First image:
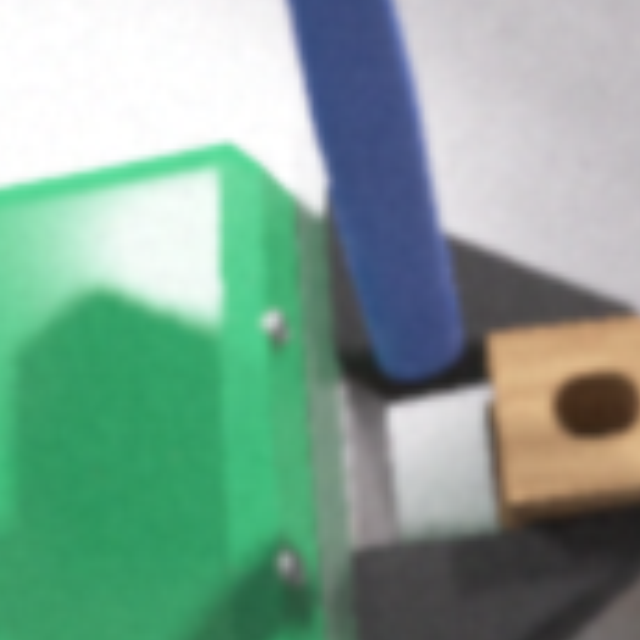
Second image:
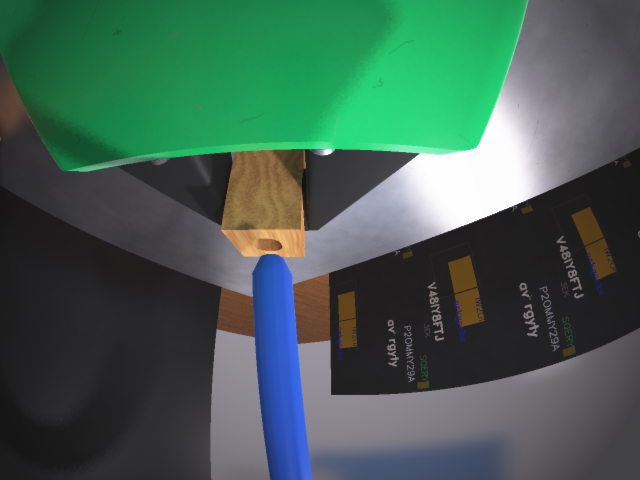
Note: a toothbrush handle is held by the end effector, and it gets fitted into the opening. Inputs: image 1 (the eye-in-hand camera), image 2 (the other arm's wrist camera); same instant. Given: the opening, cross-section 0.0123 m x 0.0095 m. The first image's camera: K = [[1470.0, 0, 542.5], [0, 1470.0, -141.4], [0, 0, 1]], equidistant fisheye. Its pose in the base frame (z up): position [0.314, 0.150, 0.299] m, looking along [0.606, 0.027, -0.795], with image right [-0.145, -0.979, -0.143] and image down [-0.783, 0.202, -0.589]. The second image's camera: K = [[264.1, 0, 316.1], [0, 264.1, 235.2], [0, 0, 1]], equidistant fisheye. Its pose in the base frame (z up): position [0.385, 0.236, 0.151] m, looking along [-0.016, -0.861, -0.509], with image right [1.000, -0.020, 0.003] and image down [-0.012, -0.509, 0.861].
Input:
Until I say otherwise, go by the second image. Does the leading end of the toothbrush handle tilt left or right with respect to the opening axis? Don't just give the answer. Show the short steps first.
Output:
Leading end at (271,258)
30 mm back along its center line: (280,390)
If it were straight, that would be at (268,389)
The difference has a component of 12.3 px right
At about 4.68 px/mm, that's 12.3 / 4.68 = 2.6 mm
Its back end leans asin(2.6 / 30) = 5° that way, so its leading end points left
So: Left
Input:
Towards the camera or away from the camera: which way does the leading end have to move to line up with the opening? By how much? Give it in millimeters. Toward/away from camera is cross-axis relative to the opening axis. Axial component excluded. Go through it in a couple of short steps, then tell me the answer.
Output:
The second image: leading end at (271,258), opening at (267,245)
The first image: leading end at (422,358), opening at (598,405)
Let g be the gap along the axis, d the offset away from the second image's camera, and s the offset to the right in the second image
s ≈ 1.4 mm
In the second image it looks 3.0 mm out along the axis: 0.95 g + 0.33 d = 3.0
In the first image it looks -22.4 mm across the axis (right is positive): 0.99 d - 0.12 s = -22.4
Solving: g = 11.0 mm, d = -22.5 mm
So: 22.5 mm away
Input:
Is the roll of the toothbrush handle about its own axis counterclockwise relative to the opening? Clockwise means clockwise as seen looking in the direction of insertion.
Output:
Yes
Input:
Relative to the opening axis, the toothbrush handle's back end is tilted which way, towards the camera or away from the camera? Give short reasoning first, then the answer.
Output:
If it were straight, the toothbrush handle would be seen about 74° from end-on
It's seen about 71° from end-on
Its back end leans 74 - 71 = 3° towards the camera, so its leading end points away from the camera
So: Towards
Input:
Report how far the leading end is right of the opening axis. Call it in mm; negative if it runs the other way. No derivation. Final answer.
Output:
1.4
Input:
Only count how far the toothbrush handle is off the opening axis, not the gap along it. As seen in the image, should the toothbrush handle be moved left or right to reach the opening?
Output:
Left
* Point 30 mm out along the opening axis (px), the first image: (610,331)
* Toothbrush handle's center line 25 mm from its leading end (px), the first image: (401,269)
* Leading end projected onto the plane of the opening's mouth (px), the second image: (274,215)
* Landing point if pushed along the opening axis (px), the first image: (427,383)
